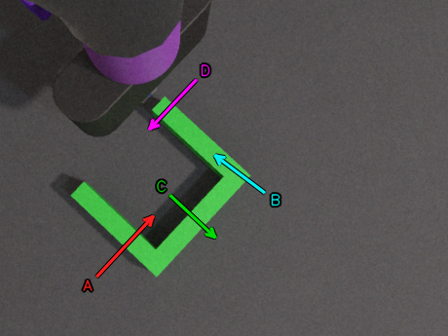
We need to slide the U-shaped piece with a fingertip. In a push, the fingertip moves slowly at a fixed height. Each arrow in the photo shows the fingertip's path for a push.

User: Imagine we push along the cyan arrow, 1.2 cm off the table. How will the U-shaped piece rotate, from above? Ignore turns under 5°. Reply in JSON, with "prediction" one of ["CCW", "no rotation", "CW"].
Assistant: {"prediction": "CCW"}

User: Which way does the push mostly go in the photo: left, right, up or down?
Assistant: left

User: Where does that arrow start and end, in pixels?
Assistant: From (263, 192) to (215, 155)
